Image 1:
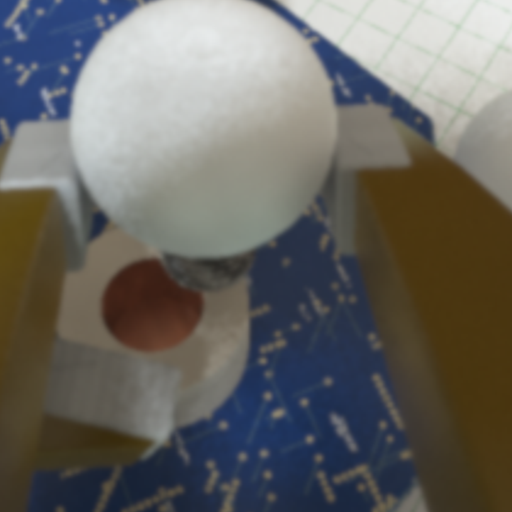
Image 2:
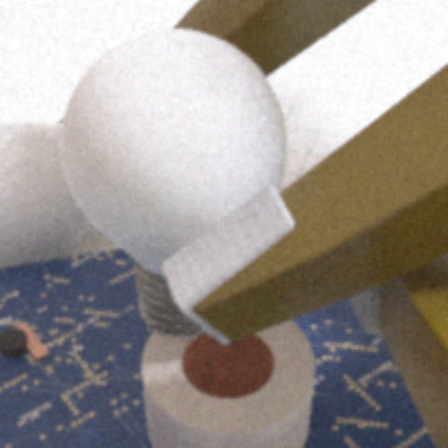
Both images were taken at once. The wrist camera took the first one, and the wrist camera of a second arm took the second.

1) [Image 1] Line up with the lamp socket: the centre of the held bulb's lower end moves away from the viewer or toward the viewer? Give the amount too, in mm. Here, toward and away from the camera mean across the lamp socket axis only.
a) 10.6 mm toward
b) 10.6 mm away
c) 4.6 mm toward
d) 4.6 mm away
c
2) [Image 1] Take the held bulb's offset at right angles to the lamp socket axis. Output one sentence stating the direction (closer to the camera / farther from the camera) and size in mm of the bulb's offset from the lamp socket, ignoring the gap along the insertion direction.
The bulb is 4.6 mm farther from the camera.
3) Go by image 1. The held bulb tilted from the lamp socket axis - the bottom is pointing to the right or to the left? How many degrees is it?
1° left
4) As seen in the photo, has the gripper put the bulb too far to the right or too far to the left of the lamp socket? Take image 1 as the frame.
It has put it too far to the right.
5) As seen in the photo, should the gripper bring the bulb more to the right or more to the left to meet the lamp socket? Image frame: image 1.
It should bring it more to the left.
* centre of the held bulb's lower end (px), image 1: [208, 250]
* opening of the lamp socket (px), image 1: [152, 303]
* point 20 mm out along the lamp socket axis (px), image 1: [141, 238]
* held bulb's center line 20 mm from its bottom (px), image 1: [206, 178]
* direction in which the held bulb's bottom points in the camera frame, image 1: [-0.06, 0.52, 0.85]
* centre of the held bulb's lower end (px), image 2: [182, 308]
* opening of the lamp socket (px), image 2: [228, 361]
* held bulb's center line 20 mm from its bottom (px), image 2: [177, 213]
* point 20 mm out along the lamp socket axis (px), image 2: [229, 273]
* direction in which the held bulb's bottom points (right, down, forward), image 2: [0.00, 0.72, 0.69]
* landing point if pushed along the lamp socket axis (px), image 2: [182, 331]
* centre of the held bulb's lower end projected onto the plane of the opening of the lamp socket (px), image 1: [209, 267]
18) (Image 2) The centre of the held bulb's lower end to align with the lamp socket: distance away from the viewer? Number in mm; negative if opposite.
-6.6
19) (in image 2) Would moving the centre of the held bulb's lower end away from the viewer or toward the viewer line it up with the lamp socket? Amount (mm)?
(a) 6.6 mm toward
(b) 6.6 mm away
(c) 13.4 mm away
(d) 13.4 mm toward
a
